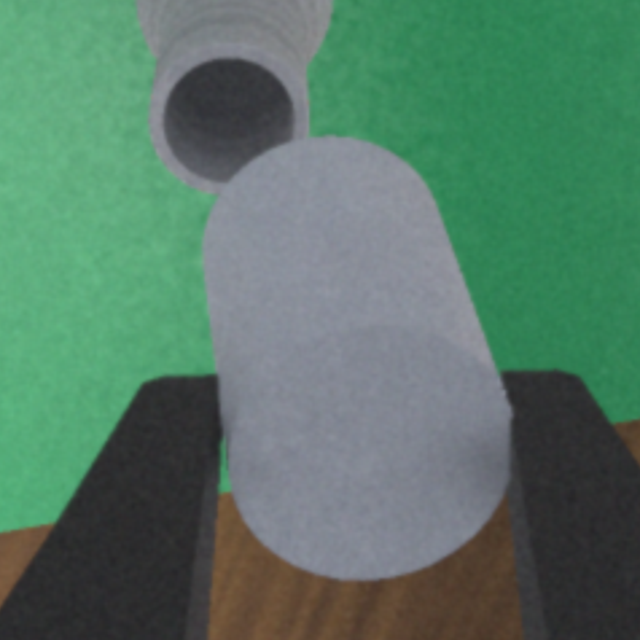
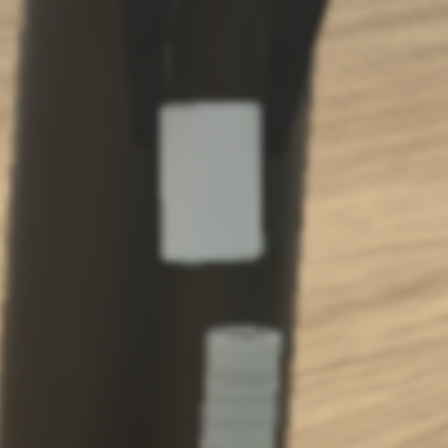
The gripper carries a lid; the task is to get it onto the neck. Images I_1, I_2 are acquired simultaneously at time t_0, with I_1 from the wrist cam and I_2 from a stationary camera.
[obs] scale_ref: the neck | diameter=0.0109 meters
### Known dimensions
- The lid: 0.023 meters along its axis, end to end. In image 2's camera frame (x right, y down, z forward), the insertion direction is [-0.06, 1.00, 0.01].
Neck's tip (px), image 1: [229, 120]
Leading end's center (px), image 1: [322, 245]
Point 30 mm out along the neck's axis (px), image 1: [220, 309]
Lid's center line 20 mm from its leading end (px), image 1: [364, 418]
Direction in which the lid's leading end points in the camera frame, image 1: [-0.11, -0.28, 0.95]
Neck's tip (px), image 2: [244, 333]
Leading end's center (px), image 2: [212, 256]
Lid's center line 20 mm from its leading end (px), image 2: [210, 128]
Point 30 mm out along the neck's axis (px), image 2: [256, 141]
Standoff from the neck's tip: 1.11 cm
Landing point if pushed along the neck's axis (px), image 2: [208, 327]
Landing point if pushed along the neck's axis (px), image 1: [317, 180]

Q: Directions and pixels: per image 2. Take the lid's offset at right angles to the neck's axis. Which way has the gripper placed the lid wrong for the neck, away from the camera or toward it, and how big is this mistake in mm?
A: Away from the camera, 4.7 mm.

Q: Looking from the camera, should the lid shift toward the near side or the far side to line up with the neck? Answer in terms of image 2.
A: Near side

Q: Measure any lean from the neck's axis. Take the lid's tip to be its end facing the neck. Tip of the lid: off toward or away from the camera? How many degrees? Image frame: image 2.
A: Toward, 5°

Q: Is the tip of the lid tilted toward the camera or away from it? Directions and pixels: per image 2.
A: toward
